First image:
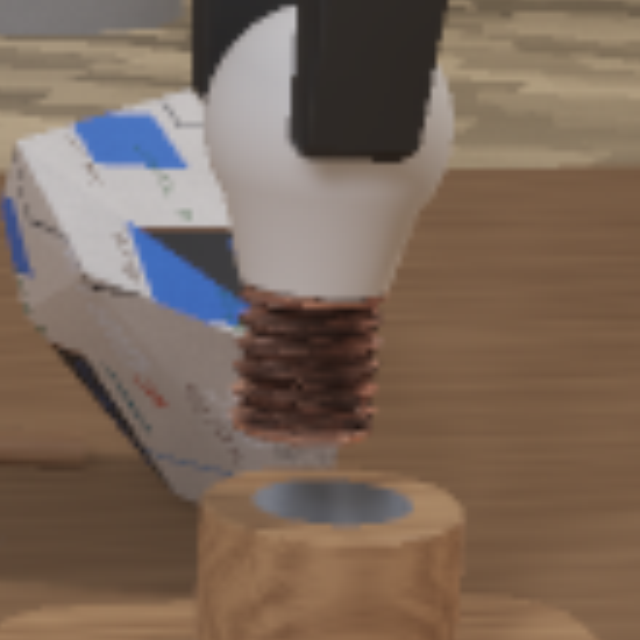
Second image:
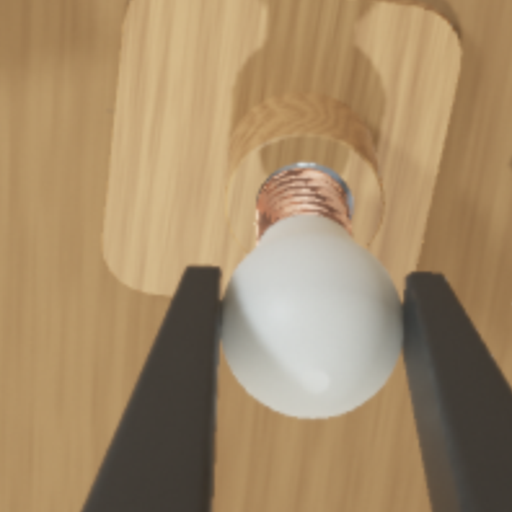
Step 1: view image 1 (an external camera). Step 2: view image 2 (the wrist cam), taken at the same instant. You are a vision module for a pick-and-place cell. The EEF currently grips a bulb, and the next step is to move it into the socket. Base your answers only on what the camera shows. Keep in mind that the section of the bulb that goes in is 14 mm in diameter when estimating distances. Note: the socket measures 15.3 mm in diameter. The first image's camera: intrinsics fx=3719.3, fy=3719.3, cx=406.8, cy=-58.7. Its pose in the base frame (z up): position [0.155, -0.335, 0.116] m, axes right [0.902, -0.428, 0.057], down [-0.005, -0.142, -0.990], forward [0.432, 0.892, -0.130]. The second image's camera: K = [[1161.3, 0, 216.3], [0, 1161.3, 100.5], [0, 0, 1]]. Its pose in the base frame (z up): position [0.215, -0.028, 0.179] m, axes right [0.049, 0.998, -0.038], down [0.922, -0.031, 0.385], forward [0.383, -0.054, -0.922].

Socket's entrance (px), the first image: [333, 502]
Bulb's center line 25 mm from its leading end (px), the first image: [324, 166]
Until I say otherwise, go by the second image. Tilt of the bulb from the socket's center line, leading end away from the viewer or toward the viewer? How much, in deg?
Toward, 3°
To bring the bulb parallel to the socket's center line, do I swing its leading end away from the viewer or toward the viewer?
Away
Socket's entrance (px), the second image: [304, 206]
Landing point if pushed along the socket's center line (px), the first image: [295, 506]
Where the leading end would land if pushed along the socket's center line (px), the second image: [300, 183]
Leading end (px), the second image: [301, 206]
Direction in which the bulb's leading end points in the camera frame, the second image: [0.03, -0.43, 0.90]
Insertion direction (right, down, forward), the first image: [-0.06, 0.99, 0.13]
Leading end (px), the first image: [300, 428]
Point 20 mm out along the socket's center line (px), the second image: [308, 273]
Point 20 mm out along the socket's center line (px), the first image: [344, 295]
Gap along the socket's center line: 0.8 cm
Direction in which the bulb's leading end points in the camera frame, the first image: [-0.09, 0.99, 0.10]
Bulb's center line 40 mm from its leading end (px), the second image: [315, 378]
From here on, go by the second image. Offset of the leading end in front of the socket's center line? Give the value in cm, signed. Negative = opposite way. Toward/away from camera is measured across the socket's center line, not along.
0.4
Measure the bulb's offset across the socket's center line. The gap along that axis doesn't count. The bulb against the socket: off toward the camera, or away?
toward the camera
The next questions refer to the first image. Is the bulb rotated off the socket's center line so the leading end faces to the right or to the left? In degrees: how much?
Left, 2°
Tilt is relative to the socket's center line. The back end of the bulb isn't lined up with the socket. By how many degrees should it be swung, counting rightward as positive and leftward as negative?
-2°
